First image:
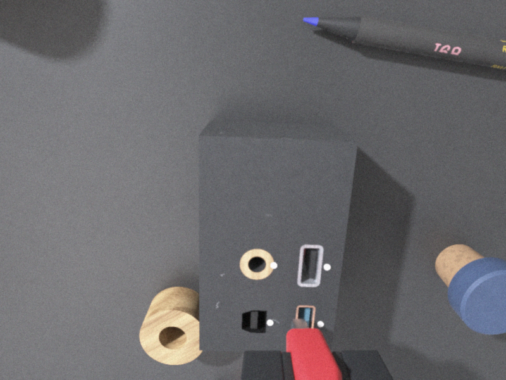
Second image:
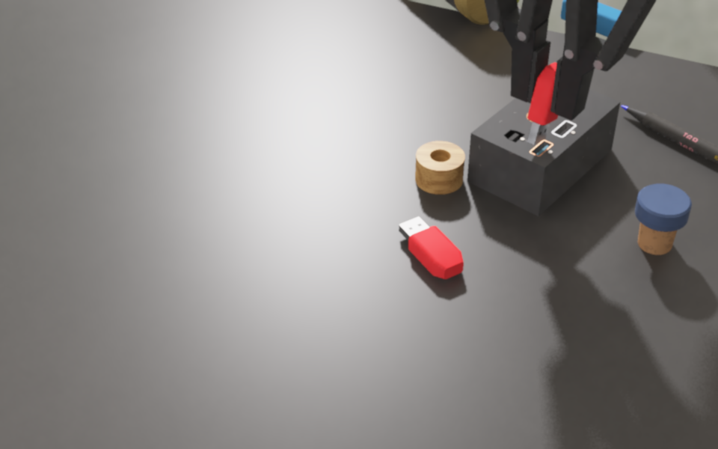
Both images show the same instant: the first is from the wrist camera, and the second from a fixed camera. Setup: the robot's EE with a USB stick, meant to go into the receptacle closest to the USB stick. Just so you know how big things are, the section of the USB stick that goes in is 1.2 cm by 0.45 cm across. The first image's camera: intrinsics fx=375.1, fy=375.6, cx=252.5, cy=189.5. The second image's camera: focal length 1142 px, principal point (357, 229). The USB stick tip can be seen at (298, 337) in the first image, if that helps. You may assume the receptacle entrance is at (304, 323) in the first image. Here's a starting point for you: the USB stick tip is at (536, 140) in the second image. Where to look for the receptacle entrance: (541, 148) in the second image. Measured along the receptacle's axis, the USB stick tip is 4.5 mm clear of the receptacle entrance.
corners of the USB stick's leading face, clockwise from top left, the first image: (291, 318), (305, 318), (305, 355), (291, 355)
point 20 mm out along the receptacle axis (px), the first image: (314, 369)
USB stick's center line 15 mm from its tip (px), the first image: (305, 360)
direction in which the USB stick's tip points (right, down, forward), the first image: [-0.02, -0.05, 1.00]
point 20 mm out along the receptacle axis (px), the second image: (545, 115)
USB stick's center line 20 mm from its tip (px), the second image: (546, 104)
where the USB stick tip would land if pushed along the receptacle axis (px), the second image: (535, 148)
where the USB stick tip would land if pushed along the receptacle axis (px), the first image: (296, 327)
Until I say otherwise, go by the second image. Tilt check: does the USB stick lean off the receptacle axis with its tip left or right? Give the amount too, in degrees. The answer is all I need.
7° left
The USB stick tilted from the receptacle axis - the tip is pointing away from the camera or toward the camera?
toward
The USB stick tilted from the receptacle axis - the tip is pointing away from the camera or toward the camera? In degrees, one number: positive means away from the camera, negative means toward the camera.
-13
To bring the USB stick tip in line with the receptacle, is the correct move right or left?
right
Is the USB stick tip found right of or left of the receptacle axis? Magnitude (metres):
0.0031 m left
